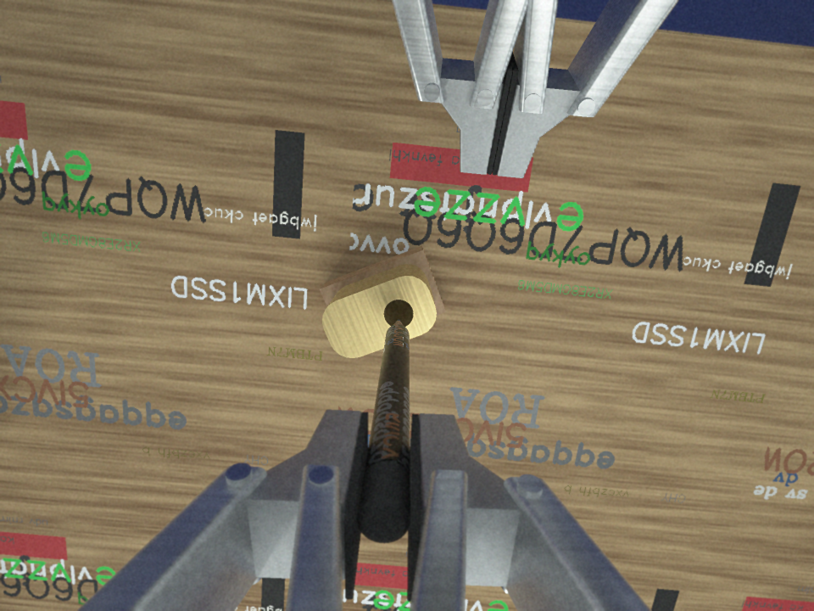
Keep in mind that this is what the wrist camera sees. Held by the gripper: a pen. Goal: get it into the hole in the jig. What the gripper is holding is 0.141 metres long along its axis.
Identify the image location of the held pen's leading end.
(398, 320)
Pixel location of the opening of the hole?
(398, 314)
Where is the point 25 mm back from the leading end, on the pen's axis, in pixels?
(397, 336)
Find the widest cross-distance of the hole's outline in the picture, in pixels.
30
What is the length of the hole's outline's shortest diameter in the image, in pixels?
28
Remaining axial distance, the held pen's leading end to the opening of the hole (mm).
0.1 mm
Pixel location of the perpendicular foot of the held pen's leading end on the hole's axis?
(398, 314)
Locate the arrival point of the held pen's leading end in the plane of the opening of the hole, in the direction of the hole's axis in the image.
(398, 320)
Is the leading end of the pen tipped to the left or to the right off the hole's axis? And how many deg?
0.0°
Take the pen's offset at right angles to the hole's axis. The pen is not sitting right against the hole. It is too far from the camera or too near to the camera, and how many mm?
Too far from the camera, by 3.2 mm.
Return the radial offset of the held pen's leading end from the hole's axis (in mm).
3.2
